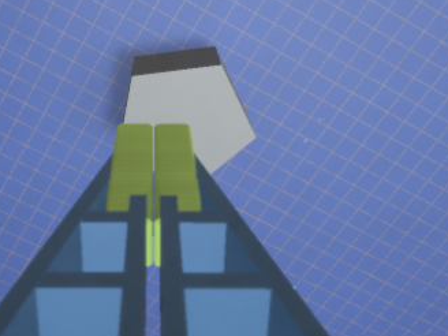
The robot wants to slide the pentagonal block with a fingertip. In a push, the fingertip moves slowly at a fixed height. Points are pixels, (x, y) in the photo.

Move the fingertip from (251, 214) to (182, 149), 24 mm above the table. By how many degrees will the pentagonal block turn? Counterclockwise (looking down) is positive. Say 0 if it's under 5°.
-20
